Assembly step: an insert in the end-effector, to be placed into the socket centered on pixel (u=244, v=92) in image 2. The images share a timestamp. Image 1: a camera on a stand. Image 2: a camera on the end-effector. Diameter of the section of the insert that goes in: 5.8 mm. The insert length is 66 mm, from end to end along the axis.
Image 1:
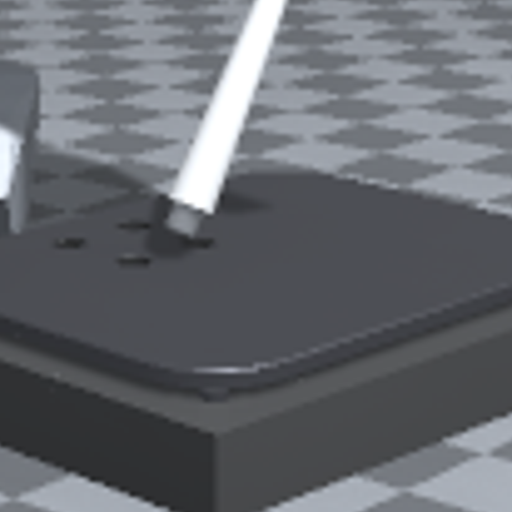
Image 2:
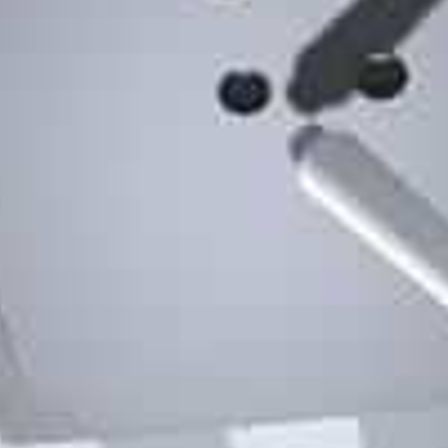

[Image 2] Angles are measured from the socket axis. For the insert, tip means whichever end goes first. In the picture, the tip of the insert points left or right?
left
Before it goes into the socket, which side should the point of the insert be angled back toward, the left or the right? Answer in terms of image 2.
It should be angled back toward the right.
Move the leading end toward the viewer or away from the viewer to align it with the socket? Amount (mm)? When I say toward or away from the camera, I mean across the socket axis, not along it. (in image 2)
Toward, 5 mm
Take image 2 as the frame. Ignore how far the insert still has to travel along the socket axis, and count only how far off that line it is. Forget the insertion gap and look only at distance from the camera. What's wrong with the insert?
Too far from the camera.
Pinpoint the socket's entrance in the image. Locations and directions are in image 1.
(133, 261)
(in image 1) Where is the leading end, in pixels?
(179, 231)
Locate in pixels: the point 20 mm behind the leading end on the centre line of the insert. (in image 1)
(218, 134)
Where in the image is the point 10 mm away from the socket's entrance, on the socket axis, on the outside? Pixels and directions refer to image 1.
(133, 210)
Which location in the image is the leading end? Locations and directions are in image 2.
(306, 143)
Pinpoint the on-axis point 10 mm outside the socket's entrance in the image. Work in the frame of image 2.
(246, 135)
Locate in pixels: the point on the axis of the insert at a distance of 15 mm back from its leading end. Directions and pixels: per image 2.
(374, 201)
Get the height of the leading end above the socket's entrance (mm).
5 mm
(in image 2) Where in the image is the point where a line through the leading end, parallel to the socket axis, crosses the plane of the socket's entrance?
(303, 119)
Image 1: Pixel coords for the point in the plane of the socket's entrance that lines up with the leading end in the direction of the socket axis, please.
(179, 259)
